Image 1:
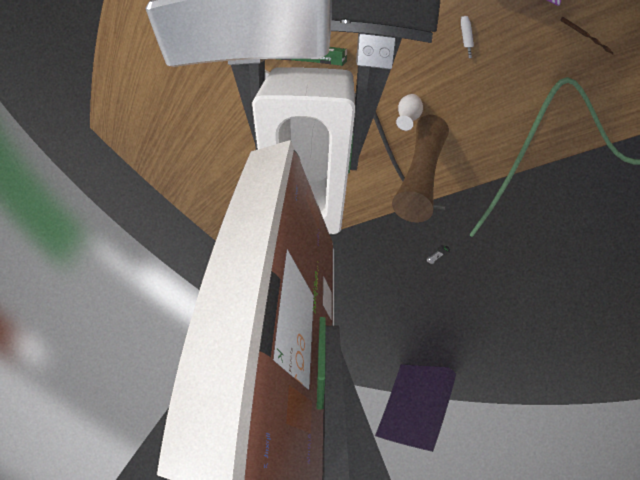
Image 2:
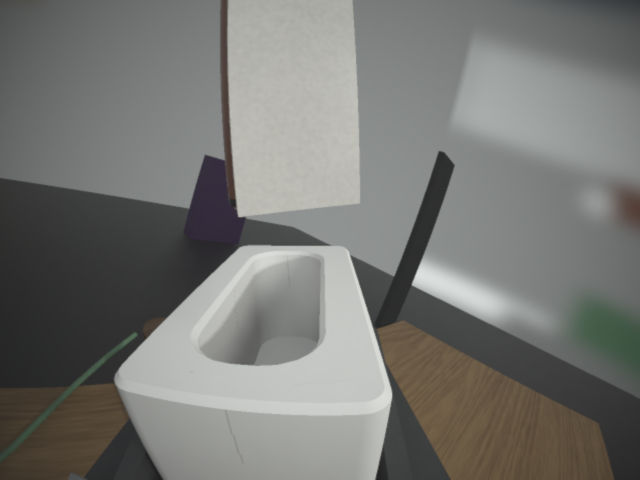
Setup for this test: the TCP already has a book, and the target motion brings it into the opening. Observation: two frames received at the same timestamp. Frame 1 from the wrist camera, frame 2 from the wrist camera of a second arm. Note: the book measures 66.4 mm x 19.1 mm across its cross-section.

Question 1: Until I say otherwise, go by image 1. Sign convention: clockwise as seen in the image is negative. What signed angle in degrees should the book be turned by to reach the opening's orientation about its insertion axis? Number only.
-18
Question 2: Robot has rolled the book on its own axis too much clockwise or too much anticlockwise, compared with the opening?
anticlockwise
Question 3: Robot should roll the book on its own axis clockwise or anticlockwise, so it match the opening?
clockwise
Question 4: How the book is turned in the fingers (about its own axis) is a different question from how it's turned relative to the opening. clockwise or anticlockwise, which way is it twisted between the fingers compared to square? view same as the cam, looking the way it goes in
anticlockwise
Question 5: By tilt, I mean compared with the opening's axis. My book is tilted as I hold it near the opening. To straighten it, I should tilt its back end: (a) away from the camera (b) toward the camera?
a
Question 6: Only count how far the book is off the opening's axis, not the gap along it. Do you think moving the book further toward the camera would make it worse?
Yes
